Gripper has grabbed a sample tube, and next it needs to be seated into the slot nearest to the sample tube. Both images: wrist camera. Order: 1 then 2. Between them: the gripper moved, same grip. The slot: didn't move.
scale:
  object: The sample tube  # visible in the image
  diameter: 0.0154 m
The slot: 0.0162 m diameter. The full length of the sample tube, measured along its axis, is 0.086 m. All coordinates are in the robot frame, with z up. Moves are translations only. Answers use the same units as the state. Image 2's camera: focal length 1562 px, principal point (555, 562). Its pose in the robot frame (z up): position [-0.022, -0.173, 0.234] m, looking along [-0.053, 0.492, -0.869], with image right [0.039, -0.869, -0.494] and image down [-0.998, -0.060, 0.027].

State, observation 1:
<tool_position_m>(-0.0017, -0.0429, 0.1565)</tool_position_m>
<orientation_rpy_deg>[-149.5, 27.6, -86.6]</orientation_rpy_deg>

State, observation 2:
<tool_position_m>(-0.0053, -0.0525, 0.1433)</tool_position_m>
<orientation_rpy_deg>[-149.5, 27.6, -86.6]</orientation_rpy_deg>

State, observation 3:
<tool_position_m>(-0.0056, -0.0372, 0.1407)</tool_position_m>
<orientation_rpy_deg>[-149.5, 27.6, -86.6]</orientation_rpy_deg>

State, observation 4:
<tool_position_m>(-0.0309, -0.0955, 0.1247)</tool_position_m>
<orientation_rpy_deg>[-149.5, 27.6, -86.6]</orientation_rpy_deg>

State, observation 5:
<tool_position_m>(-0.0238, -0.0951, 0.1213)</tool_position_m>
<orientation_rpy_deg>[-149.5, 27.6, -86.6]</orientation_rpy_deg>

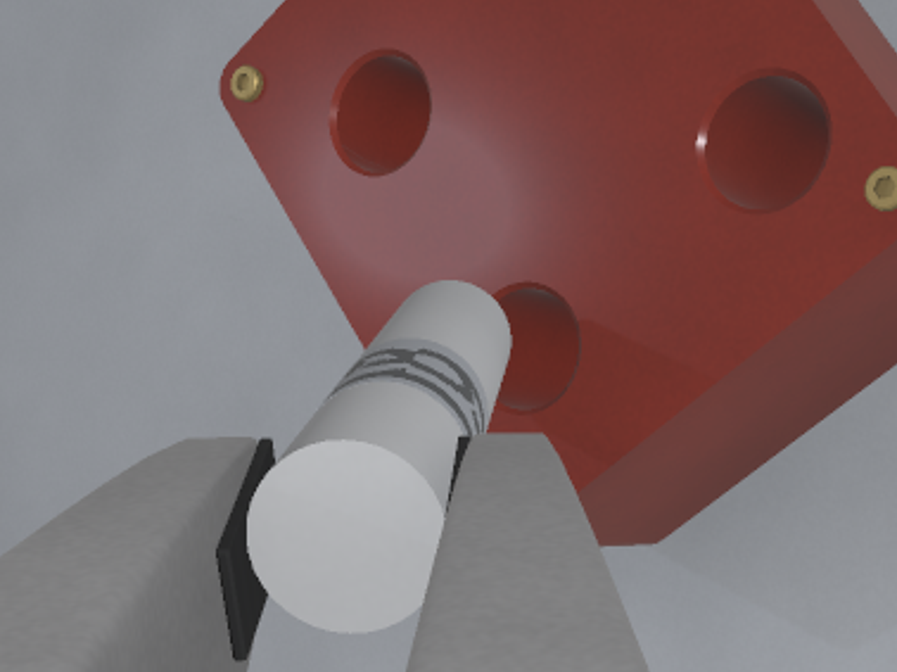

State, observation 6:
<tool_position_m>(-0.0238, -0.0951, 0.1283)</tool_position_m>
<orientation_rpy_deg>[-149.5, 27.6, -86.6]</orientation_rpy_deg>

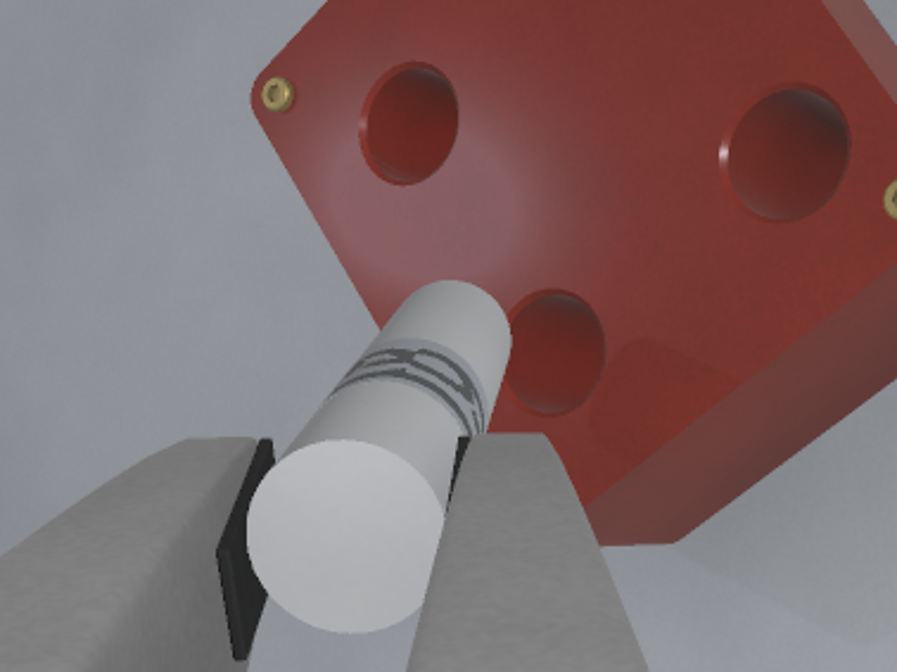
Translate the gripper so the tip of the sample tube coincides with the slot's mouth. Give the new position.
(-0.0239, -0.0986, 0.1093)

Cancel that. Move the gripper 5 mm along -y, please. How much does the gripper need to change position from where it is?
(0.0000, -0.0050, 0.0000)
